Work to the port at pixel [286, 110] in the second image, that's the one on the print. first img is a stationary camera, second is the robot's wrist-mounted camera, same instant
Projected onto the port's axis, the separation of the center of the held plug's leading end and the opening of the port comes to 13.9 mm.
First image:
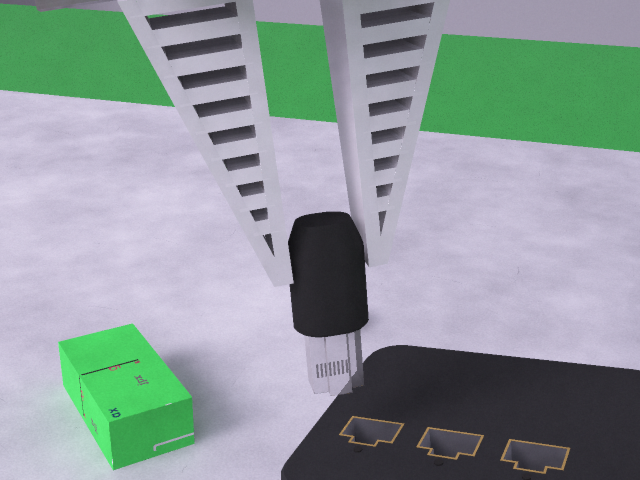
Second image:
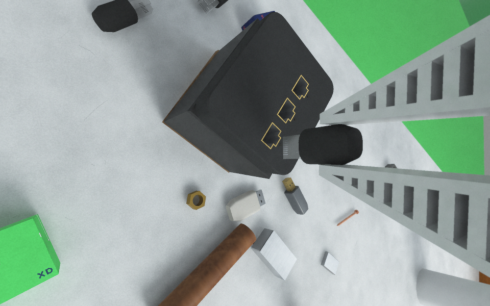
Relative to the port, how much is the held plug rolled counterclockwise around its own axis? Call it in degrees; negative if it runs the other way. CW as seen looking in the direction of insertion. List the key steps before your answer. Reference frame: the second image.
Across its tip, its midline runs from (287, 136) to (287, 158)
Matched to the port, that would run from (292, 139) to (282, 156)
So it's rolled about 36° counterclockwise
So: 36
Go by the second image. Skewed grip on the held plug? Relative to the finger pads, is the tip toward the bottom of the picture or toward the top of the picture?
down
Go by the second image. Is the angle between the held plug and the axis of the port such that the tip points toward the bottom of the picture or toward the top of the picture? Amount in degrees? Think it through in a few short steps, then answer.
Tip at (287, 147)
30 mm back along its center line: (334, 144)
If it were straight, that would be at (335, 147)
The difference has a component of 2.7 px toward the top of the picture
At about 2.37 px/mm, that's 2.7 / 2.37 = 1.1 mm
Its back end leans asin(1.1 / 30) = 2° that way, so its tip points toward the bottom of the picture
So: 2° down
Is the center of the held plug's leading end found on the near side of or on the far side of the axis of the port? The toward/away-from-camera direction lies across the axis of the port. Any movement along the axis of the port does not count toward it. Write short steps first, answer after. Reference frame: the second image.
The second image: tip at (287, 147), port at (286, 110)
The first image: tip at (336, 383), port at (450, 441)
Let g be the gap along the axis, d the offset away from the second image's camera, and s the offset downward in the second image
s ≈ 20.9 mm
In the second image it looks -2.9 mm out along the axis: 0.67 g + 0.74 d - 0.08 s = -2.9
In the first image it looks 13.8 mm out along the axis: 0.83 g - 0.5 d - 0.23 s = 13.8
Solving: g = 13.9 mm, d = -14.2 mm
So: near side
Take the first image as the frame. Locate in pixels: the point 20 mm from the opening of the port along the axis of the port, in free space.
(444, 363)
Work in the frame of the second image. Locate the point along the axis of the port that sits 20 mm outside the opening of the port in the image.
(311, 105)
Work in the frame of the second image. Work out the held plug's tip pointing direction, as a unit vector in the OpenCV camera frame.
[-0.50, 0.02, 0.87]
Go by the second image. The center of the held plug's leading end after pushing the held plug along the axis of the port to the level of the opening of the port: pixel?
(271, 148)
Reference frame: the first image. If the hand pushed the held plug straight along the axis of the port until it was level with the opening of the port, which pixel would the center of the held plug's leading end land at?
(342, 435)
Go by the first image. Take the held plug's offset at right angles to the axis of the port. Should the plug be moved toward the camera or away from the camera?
toward the camera
